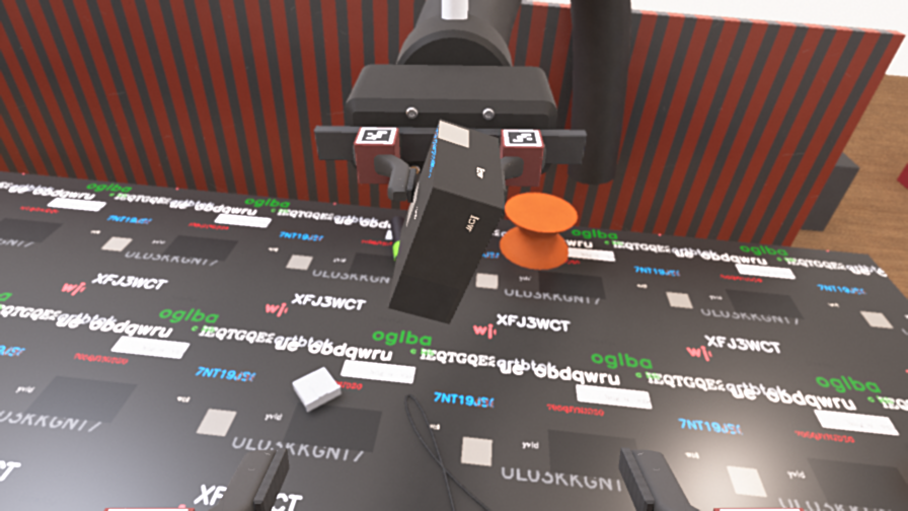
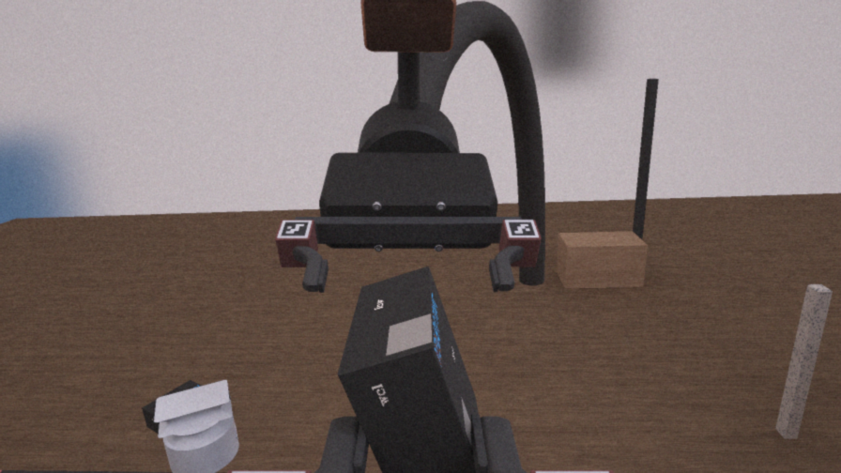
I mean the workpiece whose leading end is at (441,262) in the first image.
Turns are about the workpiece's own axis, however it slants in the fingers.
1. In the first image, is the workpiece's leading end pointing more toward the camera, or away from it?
Toward
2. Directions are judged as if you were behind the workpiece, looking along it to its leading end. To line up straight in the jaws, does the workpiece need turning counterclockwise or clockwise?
Clockwise
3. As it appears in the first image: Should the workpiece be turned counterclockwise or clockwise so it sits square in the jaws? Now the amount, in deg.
Counterclockwise, 19°
